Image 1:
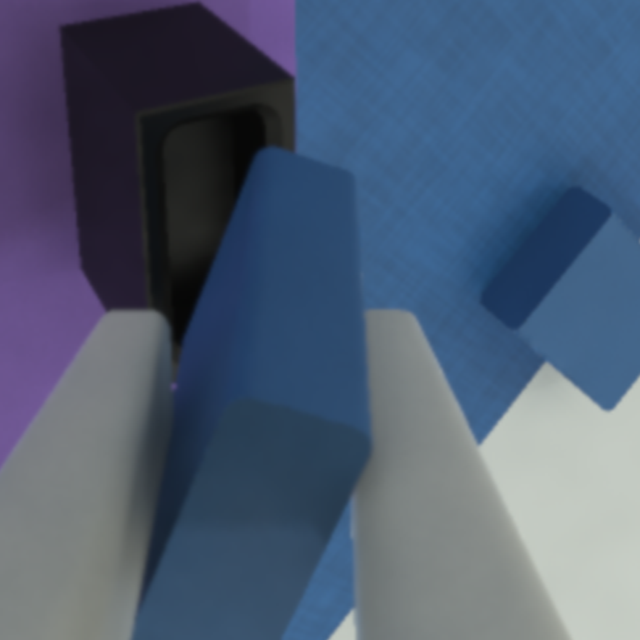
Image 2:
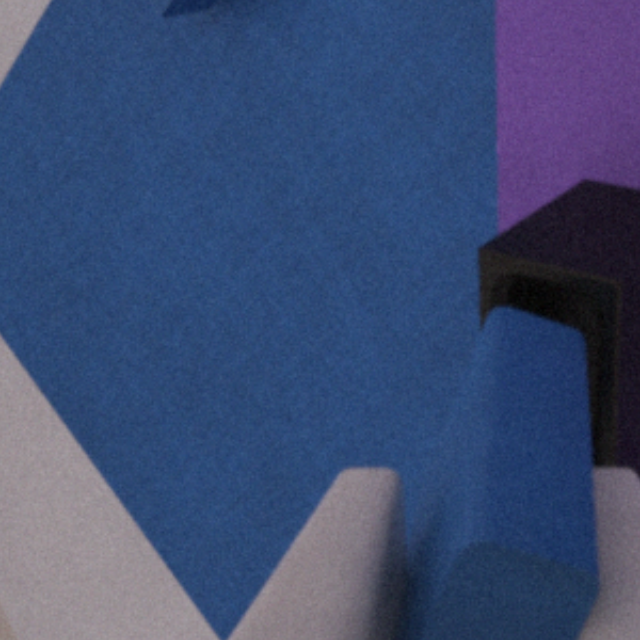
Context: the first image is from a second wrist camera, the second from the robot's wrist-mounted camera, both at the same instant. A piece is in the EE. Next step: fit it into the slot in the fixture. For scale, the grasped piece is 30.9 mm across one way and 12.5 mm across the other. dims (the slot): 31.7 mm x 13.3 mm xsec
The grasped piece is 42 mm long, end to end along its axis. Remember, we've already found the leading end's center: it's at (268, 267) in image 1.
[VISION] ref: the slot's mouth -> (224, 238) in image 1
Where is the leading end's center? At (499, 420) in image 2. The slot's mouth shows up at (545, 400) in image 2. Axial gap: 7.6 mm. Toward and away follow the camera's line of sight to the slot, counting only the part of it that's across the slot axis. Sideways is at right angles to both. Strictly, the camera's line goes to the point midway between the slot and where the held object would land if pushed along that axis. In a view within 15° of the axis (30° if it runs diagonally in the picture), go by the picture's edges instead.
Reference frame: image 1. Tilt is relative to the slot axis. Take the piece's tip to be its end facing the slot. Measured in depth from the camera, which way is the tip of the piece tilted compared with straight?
Away from the camera
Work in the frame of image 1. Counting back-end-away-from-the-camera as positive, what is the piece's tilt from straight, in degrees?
-16 degrees
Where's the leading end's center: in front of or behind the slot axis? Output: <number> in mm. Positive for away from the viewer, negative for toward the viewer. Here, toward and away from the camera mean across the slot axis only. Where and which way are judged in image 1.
2
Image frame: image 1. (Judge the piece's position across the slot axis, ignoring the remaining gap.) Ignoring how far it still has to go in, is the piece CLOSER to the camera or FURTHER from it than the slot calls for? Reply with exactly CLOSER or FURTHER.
FURTHER
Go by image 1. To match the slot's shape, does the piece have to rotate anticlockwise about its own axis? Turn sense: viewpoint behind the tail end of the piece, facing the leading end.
yes
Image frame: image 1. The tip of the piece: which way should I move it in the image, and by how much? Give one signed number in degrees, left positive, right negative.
24°
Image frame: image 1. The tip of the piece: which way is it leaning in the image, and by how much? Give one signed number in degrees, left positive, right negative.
-24°
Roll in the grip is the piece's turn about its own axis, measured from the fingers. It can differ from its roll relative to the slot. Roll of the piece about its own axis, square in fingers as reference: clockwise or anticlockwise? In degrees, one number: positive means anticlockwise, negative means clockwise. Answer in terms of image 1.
-20
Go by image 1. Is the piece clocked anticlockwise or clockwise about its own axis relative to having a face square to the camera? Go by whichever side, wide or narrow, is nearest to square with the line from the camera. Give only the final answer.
clockwise
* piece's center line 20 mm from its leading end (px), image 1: (258, 378)
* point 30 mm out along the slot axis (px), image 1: (343, 380)
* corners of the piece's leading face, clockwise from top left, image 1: (260, 141), (363, 175), (274, 381), (178, 353)
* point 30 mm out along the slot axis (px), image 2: (409, 532)
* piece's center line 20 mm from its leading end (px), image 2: (490, 525)
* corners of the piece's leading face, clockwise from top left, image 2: (492, 301), (590, 333), (505, 529), (414, 502)
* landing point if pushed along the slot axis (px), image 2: (529, 392)
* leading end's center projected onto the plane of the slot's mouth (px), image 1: (241, 236)
